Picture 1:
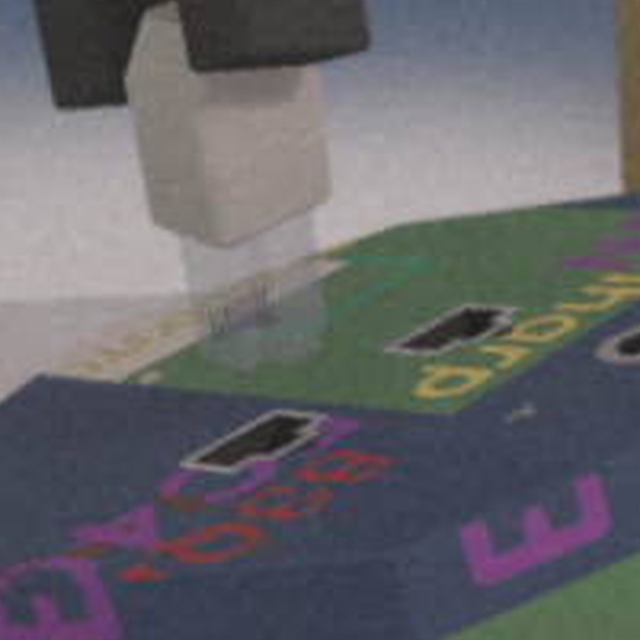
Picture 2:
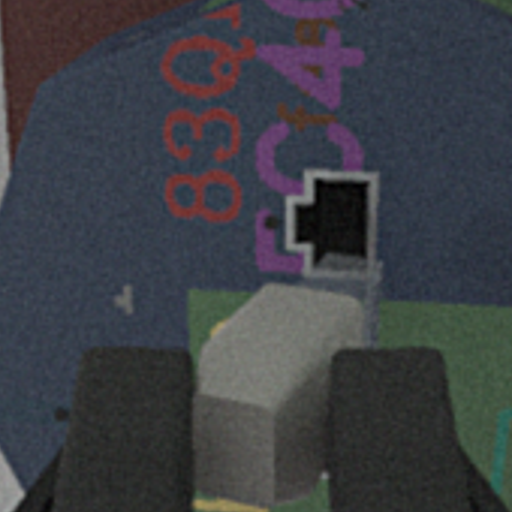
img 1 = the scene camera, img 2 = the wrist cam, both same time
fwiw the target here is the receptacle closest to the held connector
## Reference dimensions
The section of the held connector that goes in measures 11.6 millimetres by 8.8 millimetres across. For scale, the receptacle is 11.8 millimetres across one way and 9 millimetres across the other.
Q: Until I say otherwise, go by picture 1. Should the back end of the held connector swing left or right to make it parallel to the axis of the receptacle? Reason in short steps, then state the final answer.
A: Leading end at (264, 343)
20 mm back along its center line: (236, 163)
If it were straight, that would be at (205, 157)
The difference has a component of 27.4 px right
At about 10.32 px/mm, that's 27.4 / 10.32 = 2.7 mm
Its back end leans asin(2.7 / 20) = 8° that way, so its leading end points left
Answer: Left
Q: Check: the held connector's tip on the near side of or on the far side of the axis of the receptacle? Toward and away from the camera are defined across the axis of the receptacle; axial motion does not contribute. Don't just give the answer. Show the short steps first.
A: Picture 1: leading end at (264, 343), receptacle at (253, 440)
Picture 2: leading end at (353, 302), receptacle at (340, 225)
Let g be the gap along the axis, d the offset away from picture 1's camera, and s the offset to the right in picture 1
s ≈ 4.1 mm
In picture 1 it looks 9.2 mm out along the axis: 0.95 g + 0.32 d = 9.2
In picture 2 it looks 3.4 mm across the axis (right is positive): 0.9 d - 0.43 s = 3.4
Solving: g = 7.8 mm, d = 5.7 mm
Answer: Far side
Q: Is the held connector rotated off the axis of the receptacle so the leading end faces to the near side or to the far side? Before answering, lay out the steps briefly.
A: If it were straight, the held connector would be seen about 74° from end-on
It's seen about 63° from end-on
Its back end leans 74 - 63 = 11° to the near side, so its leading end points to the far side
Answer: Far side
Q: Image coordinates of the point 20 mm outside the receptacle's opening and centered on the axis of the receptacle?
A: (193, 256)
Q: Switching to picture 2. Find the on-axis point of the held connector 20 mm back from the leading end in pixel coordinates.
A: (294, 376)
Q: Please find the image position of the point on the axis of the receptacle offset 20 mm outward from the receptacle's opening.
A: (326, 290)
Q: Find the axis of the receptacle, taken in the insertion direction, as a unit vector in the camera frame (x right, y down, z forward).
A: [0.16, -0.39, 0.91]
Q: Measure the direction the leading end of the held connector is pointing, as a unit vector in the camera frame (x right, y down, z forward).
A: [0.39, -0.36, 0.85]
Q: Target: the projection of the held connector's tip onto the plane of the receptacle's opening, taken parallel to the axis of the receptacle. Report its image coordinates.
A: (357, 276)
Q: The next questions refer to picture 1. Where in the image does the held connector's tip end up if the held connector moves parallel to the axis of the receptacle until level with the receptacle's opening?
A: (286, 412)
